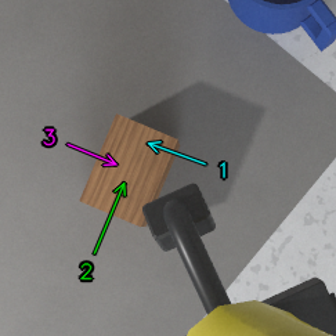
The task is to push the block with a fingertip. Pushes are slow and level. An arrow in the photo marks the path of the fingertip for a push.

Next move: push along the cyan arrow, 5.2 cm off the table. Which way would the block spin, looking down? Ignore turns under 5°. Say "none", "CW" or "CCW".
CCW
